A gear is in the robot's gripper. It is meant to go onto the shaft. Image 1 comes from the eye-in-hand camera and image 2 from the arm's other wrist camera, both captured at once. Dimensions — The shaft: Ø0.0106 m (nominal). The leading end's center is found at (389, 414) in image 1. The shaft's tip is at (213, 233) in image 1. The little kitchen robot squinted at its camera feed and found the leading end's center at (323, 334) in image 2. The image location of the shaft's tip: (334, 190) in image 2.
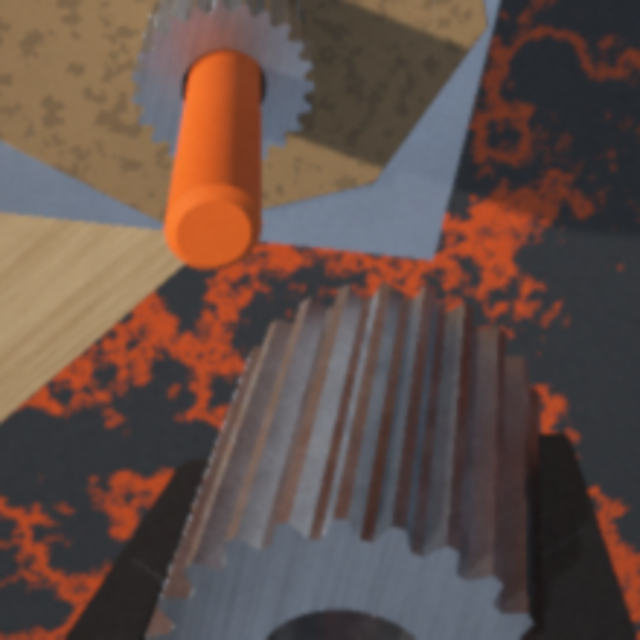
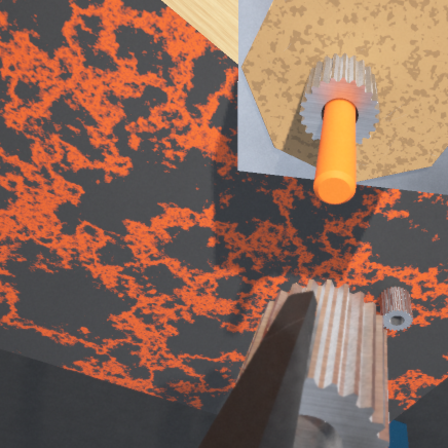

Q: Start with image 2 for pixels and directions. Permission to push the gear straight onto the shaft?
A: Not yet. Swing the gear's rear end 4° right and 13° away from the camera, pivoting on its leading end. Move the gear 16.1 mm toward the camera. Then push it straight on.
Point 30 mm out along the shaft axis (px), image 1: (199, 424)
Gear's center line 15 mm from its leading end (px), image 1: (365, 563)
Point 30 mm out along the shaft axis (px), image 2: (327, 288)
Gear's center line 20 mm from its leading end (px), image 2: (307, 422)
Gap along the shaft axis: 28.1 mm
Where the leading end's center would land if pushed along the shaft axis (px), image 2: (330, 239)
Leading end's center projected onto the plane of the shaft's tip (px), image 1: (358, 243)

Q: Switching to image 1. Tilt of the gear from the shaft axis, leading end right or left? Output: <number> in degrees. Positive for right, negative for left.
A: +14

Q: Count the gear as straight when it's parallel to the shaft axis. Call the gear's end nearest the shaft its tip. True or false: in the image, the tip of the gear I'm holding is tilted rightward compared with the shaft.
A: True

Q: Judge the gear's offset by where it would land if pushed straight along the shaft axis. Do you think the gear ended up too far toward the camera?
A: No

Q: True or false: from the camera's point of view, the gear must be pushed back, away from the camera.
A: False
